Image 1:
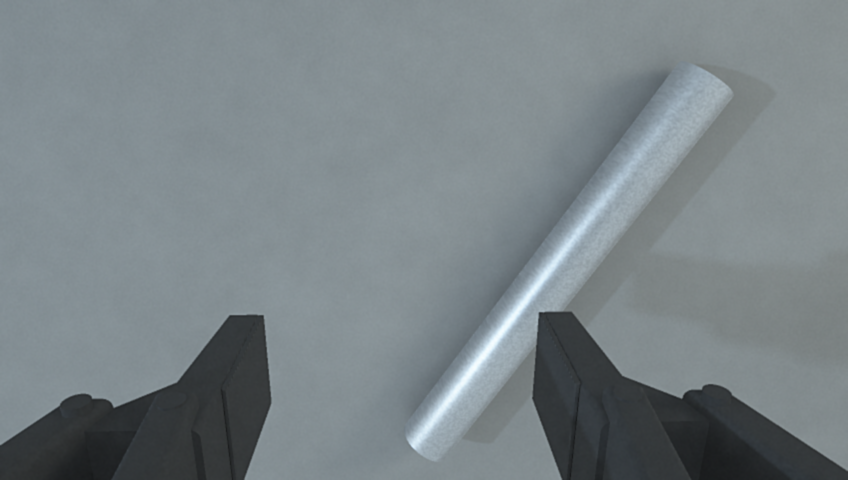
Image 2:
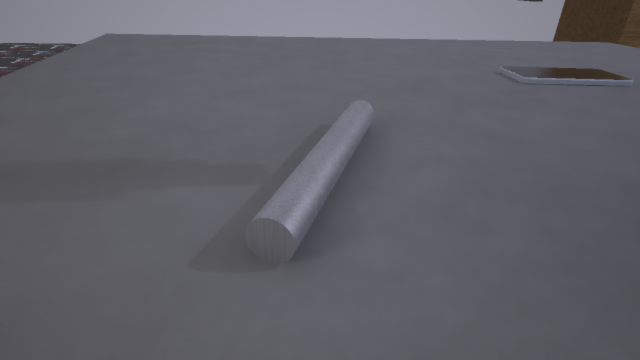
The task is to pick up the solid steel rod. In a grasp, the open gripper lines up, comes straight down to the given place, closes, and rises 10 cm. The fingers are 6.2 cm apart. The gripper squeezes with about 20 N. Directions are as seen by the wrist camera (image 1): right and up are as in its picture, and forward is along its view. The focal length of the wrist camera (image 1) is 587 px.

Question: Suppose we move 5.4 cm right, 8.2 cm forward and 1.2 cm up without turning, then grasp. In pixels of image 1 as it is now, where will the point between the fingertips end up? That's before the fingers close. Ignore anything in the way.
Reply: (556, 281)

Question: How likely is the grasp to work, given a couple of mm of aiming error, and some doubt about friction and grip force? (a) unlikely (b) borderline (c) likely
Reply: a

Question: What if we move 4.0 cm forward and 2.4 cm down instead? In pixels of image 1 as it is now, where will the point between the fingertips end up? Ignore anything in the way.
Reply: (407, 412)

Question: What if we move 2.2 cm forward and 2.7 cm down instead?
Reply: (405, 442)

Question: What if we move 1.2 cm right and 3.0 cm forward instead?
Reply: (449, 336)

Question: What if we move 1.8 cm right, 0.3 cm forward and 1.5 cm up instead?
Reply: (480, 292)
